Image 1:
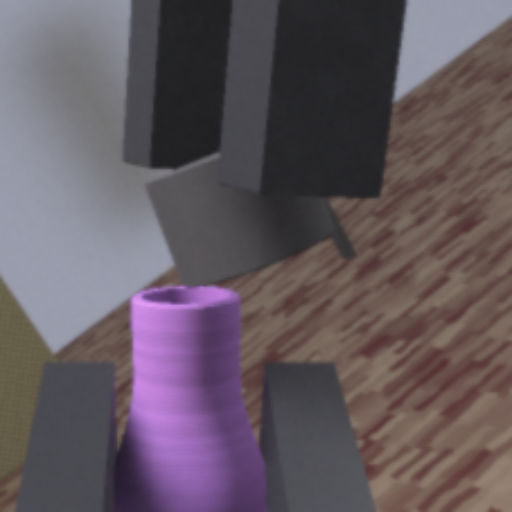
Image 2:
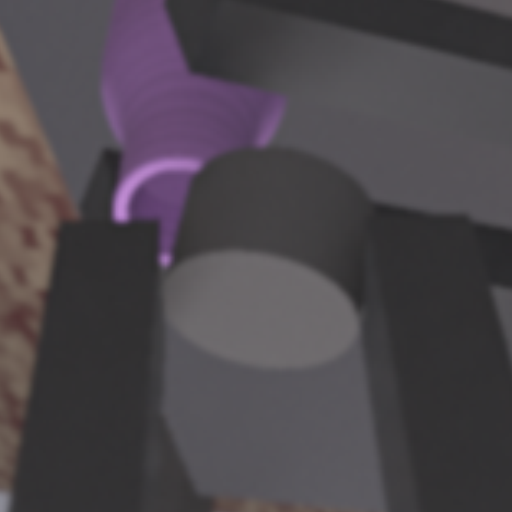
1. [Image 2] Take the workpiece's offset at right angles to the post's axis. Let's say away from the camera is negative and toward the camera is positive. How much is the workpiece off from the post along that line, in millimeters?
+5 mm
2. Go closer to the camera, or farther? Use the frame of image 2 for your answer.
Farther.
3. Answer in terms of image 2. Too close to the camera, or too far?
Too close.
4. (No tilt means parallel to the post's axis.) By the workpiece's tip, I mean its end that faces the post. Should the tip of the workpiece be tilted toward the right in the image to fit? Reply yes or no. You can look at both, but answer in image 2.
no
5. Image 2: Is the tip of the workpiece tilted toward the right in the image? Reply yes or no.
yes
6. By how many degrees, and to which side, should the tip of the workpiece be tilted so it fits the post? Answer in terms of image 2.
8.0° to the left
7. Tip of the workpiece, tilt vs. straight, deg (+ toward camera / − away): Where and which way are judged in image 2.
17.8°
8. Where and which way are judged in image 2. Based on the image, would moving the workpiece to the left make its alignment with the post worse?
No
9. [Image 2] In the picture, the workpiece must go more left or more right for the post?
More left
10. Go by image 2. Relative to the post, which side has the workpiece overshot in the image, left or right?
Right
